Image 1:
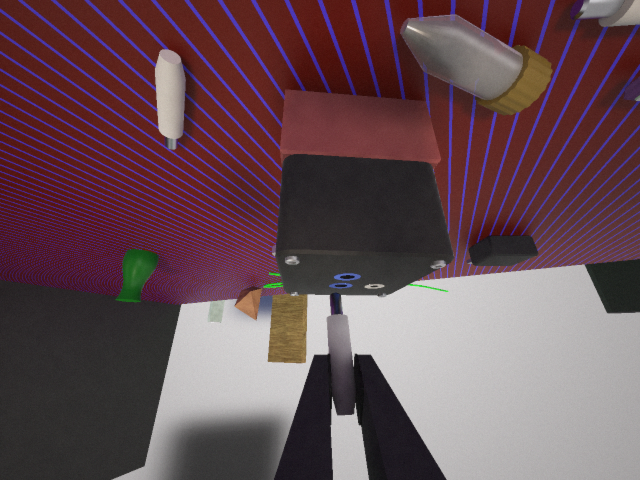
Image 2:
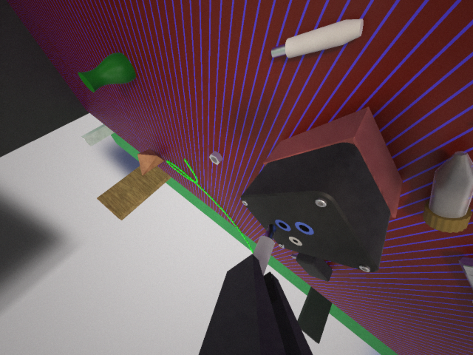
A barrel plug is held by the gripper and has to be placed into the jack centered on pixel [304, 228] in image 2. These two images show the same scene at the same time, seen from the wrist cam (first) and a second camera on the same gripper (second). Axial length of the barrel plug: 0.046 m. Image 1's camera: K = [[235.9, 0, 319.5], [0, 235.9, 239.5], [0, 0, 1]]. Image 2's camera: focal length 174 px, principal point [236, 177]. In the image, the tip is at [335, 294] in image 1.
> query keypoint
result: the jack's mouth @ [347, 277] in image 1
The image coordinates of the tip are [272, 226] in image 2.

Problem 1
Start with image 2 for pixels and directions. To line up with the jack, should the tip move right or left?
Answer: right
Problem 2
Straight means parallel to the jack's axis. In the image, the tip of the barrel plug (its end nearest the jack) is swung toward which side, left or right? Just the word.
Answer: left
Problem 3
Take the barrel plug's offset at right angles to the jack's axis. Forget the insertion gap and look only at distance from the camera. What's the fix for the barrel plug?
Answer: Move it toward the camera.
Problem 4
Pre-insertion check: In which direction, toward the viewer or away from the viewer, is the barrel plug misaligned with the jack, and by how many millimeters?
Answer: Away from the viewer, 14.2 mm
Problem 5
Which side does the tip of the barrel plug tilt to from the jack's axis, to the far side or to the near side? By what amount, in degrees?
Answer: far side, 7.3 deg
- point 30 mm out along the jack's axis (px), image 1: [351, 361]
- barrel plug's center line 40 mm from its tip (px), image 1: [343, 394]
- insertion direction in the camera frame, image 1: [0.00, -0.92, 0.40]
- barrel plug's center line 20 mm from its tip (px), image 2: [261, 254]
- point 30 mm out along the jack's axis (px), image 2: [279, 278]
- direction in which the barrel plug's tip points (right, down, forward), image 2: [0.45, -0.64, 0.62]
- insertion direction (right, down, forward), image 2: [0.58, -0.66, 0.47]
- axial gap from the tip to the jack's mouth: 2.9 mm
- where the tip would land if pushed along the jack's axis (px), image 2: [274, 222]
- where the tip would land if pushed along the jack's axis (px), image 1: [335, 288]
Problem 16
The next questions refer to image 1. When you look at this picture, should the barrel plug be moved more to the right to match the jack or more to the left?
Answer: right
